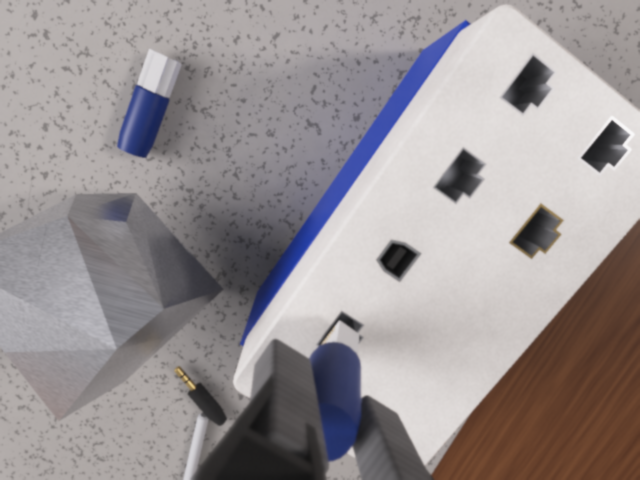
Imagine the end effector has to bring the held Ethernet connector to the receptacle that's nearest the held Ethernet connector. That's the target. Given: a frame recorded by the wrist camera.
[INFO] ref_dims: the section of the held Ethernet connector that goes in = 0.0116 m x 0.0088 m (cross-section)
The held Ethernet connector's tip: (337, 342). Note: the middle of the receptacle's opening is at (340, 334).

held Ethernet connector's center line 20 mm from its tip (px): (332, 376)
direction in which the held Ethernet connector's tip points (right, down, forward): [0.10, -0.18, 0.98]
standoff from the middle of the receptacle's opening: 0.0054 m
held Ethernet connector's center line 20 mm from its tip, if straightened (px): (342, 382)
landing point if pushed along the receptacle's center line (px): (336, 333)
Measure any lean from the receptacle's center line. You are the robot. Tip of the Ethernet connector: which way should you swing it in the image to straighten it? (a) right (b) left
b
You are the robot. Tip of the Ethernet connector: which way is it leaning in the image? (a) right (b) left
a
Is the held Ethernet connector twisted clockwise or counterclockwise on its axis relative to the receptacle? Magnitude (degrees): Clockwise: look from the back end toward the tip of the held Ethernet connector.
0.7° clockwise
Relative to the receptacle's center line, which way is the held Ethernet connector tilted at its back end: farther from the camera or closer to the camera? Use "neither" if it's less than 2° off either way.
closer
